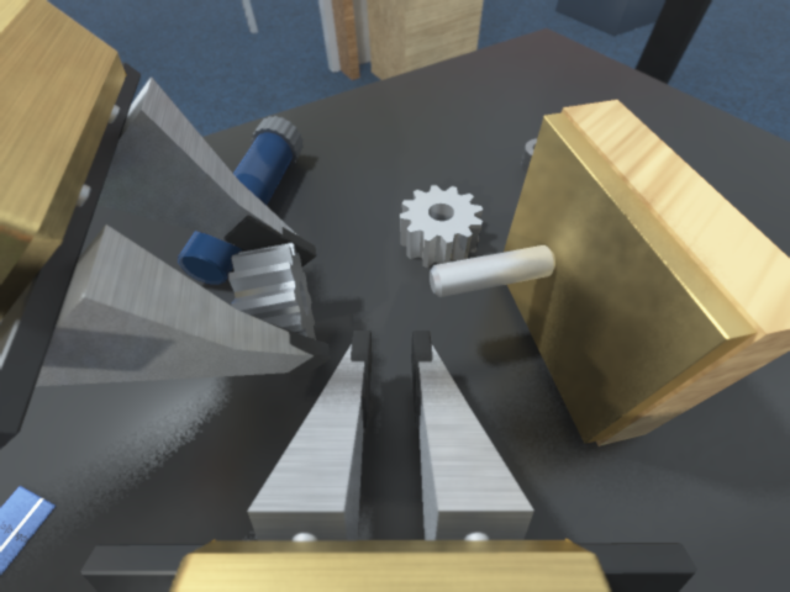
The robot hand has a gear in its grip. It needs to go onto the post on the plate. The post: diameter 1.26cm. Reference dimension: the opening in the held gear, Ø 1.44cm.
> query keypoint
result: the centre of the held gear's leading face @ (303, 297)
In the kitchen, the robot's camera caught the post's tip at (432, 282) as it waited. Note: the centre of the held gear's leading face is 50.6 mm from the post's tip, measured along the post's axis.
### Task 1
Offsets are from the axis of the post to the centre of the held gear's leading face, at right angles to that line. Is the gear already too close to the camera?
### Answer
No
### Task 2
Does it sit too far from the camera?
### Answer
Yes.
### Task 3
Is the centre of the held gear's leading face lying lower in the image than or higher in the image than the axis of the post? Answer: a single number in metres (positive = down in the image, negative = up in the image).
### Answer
-0.0034
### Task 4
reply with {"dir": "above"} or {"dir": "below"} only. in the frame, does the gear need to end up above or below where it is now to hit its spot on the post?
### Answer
{"dir": "below"}
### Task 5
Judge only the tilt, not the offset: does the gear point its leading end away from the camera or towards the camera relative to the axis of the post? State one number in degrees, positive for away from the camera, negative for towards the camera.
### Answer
-0.5
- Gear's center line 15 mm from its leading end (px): (266, 304)
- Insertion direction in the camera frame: [0.98, -0.19, 0.10]
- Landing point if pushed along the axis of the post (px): (423, 275)
